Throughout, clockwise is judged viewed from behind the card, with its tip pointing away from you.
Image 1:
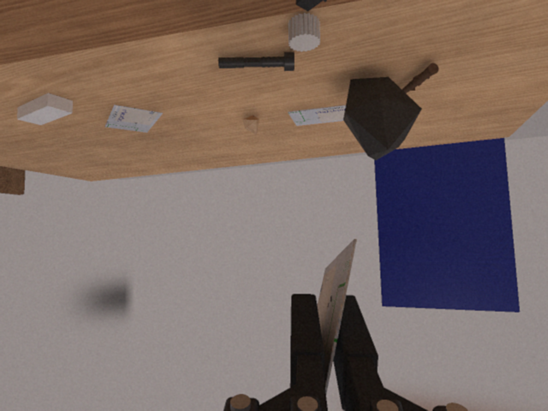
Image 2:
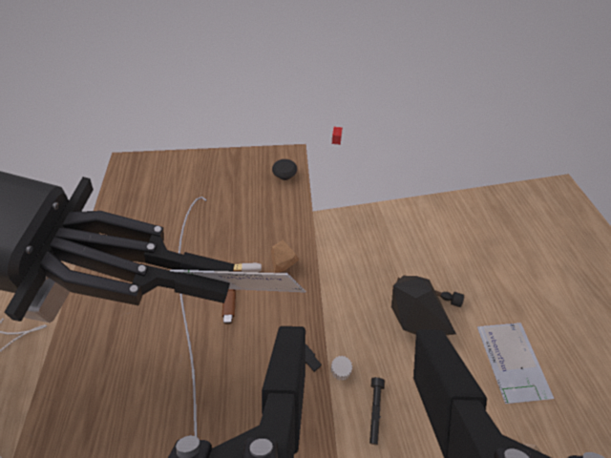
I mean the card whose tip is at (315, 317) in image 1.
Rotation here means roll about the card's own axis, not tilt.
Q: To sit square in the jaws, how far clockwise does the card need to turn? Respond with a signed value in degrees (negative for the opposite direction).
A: -13

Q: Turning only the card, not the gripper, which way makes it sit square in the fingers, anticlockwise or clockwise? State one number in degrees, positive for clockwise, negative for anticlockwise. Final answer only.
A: -13
